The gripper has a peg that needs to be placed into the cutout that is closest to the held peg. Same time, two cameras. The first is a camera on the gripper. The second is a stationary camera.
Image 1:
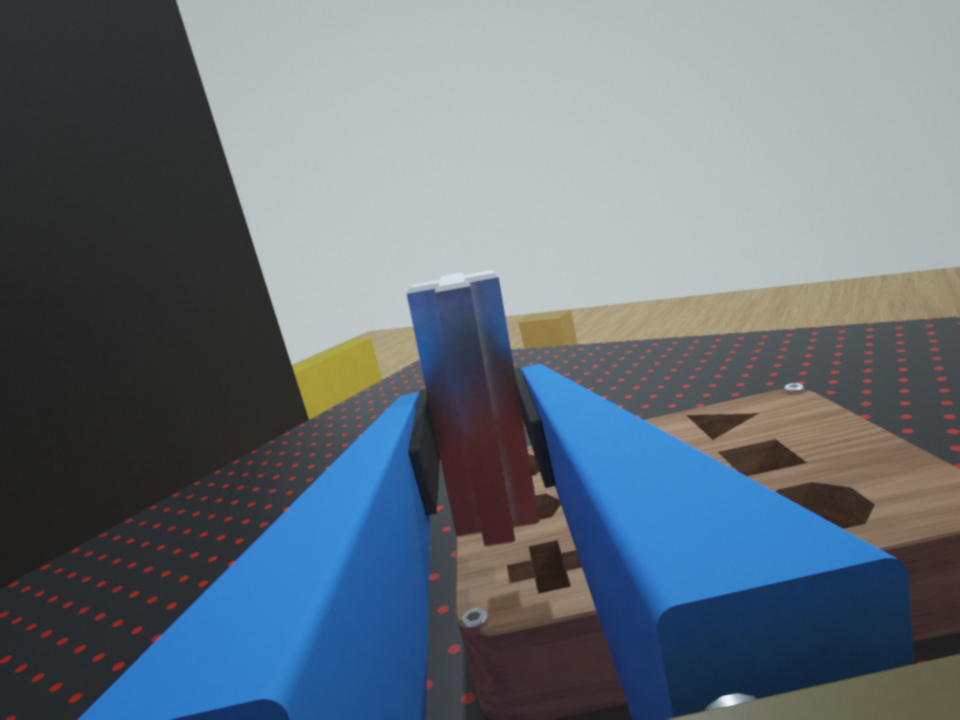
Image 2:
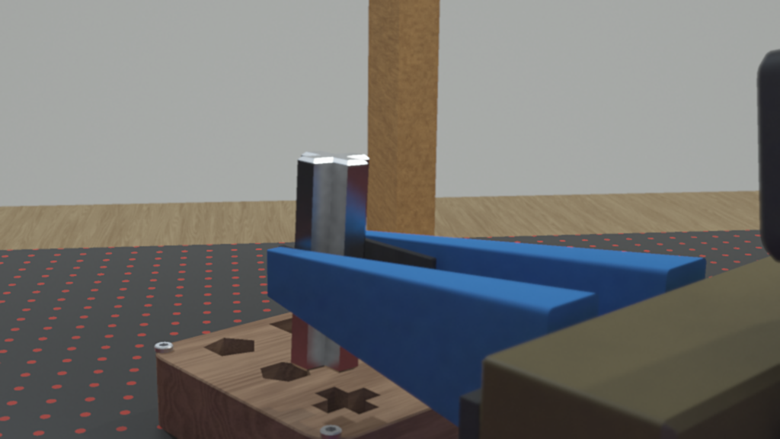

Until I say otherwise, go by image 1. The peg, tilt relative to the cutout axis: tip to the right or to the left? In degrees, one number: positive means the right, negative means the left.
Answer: -3
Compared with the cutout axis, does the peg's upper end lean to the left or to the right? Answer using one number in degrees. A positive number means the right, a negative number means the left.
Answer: 3
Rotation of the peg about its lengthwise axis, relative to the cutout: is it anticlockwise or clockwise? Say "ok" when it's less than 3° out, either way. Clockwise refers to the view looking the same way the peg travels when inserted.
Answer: ok
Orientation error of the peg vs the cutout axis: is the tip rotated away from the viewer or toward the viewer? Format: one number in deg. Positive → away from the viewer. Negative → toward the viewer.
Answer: 0
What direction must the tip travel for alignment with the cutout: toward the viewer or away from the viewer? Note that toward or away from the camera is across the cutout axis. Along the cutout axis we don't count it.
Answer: away
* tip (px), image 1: [497, 525]
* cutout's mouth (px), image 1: [548, 565]
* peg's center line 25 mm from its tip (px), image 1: [481, 440]
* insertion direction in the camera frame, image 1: [0.22, 0.94, 0.24]
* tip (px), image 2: [325, 362]
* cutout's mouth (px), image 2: [346, 400]
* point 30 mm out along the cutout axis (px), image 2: [346, 315]
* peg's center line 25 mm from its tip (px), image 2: [328, 288]
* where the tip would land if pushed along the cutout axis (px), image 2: [325, 411]
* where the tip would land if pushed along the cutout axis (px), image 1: [510, 578]
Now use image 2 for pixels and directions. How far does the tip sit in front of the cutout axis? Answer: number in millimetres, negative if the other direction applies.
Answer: 9.0
